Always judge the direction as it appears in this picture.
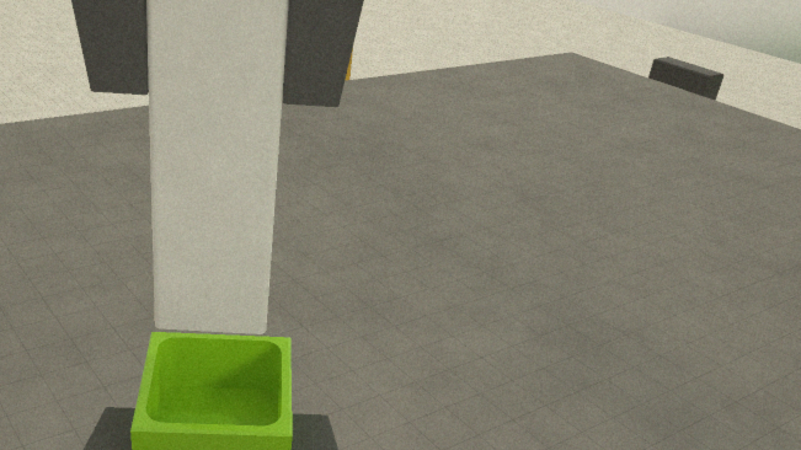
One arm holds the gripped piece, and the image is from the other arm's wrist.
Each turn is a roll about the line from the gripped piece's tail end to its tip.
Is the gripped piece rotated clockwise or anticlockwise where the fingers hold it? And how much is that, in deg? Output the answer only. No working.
0.0°

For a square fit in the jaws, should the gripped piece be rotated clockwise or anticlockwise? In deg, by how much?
0.0°
